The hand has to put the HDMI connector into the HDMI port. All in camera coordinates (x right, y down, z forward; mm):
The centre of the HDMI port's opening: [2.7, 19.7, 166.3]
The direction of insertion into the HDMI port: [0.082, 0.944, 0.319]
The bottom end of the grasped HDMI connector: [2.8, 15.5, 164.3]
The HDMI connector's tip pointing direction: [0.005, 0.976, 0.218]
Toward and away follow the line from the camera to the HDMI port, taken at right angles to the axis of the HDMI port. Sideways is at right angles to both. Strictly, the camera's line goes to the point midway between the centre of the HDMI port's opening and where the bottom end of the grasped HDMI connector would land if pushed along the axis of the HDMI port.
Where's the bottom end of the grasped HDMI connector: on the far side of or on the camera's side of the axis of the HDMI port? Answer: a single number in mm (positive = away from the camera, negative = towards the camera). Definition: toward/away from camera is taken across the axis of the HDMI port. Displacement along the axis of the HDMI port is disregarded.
-0.6
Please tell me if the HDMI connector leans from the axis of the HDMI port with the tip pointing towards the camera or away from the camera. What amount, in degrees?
towards, 6°
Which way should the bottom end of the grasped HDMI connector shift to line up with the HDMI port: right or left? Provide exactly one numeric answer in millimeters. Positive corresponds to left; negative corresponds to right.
0.4
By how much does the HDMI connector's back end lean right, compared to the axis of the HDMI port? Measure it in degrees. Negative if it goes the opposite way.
5
